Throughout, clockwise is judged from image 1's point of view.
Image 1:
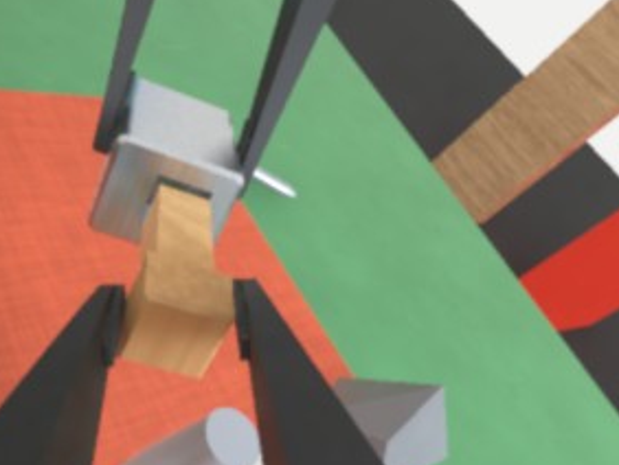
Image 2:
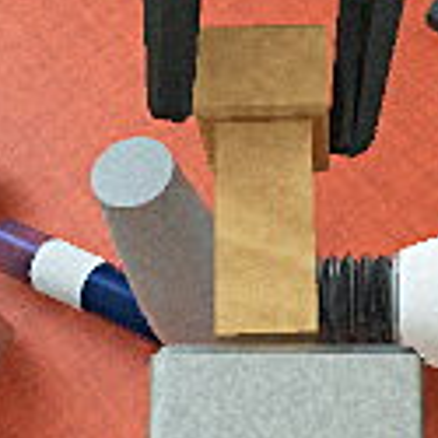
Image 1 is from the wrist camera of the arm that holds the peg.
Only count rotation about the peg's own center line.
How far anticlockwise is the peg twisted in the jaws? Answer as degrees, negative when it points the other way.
-24
